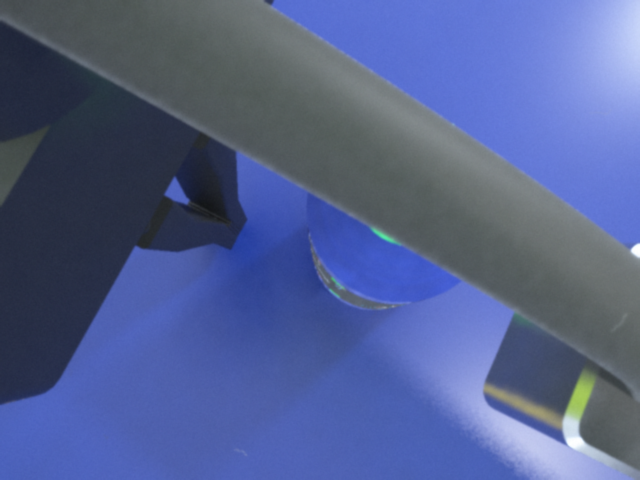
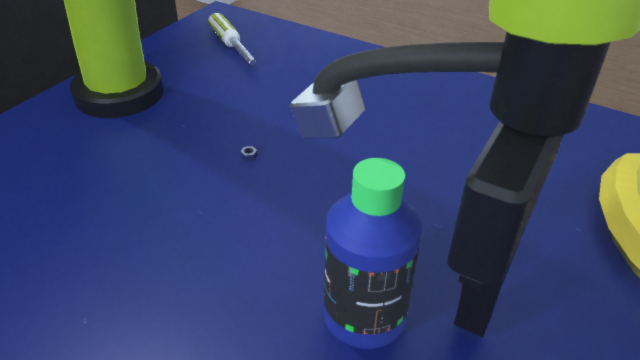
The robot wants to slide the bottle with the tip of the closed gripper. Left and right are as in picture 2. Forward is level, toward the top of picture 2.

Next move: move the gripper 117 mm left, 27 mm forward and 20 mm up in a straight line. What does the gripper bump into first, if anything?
The bottle
